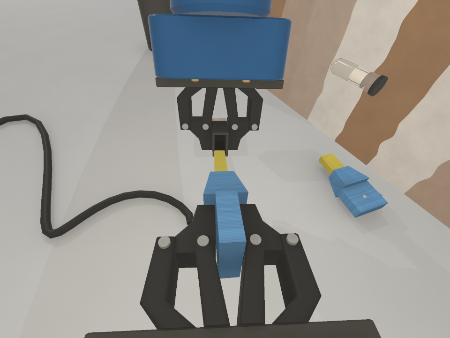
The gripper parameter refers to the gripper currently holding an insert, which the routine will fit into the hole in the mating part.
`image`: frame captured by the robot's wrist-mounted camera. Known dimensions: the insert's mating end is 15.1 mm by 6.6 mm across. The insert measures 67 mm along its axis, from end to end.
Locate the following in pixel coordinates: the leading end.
[218, 159]
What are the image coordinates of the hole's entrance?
[220, 145]
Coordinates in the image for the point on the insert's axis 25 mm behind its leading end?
[222, 187]
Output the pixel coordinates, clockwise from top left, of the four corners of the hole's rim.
[214, 134], [226, 134], [225, 155], [214, 155]
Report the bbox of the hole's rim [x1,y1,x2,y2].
[214, 134, 226, 155]
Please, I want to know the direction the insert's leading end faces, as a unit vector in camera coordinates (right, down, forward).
[-0.09, -0.65, 0.75]
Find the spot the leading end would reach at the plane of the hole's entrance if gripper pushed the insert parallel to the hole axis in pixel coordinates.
[218, 142]
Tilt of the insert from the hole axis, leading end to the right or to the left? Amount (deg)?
Left, 2°
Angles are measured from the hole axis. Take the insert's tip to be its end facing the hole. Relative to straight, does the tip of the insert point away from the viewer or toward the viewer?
toward
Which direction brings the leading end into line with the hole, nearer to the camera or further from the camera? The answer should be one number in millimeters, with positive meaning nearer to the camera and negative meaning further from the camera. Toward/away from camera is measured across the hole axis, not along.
-2.5
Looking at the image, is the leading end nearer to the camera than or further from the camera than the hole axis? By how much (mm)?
Nearer, 2.5 mm
